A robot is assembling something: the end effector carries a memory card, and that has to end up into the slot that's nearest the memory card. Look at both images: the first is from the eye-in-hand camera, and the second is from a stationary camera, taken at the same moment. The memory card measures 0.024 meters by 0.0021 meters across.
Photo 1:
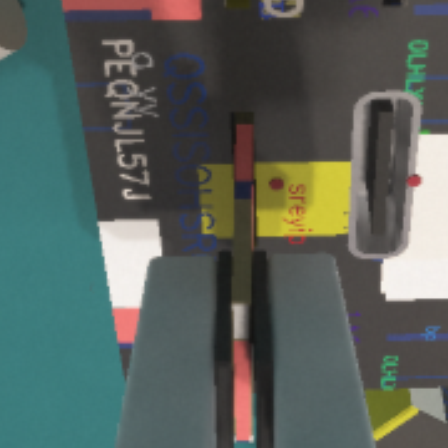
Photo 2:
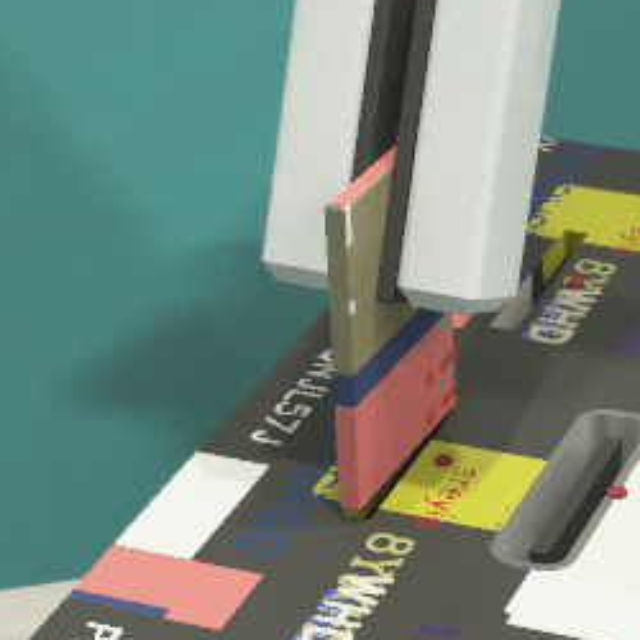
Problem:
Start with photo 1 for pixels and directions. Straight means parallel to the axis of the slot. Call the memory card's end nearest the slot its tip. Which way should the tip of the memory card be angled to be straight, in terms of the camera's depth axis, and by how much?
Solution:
Toward the camera, 3°
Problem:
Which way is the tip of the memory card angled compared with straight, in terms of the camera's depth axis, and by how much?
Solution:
Away from the camera, 3°
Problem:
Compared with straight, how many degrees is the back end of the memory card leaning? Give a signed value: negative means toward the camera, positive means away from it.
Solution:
-3°
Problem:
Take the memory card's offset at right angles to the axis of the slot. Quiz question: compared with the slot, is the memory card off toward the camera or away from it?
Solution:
Away from it
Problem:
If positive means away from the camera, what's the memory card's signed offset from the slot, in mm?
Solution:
+1.3 mm
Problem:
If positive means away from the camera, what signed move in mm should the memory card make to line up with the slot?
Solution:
-1.3 mm
